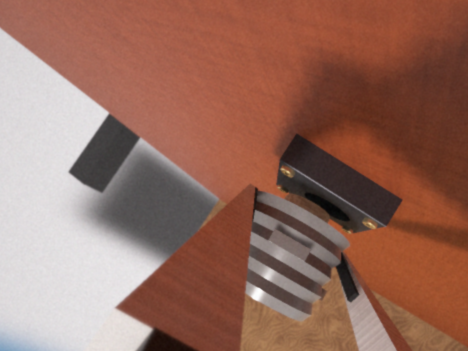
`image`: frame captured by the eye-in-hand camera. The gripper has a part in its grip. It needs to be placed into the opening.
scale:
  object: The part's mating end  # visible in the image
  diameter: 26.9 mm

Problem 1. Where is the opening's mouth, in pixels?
(326, 207)

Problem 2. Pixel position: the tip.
(308, 206)

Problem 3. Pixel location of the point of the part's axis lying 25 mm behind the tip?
(285, 246)

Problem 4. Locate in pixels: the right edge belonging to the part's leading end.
(329, 217)

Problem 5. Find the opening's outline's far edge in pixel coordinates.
(323, 211)

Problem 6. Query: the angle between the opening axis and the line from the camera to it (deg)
77

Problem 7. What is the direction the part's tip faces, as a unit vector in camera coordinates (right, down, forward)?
[0.50, -0.86, 0.09]

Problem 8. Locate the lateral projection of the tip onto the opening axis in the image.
(322, 214)

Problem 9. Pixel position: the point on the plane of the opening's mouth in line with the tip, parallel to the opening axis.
(312, 199)

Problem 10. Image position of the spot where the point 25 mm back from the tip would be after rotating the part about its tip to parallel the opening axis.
(283, 245)

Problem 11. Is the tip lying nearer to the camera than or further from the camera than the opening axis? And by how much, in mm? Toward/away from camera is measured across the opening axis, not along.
Can't tell exactly from this view: somewhere between 5.0 mm nearer and 5.0 mm further. I'd look again from closer, or from another side.
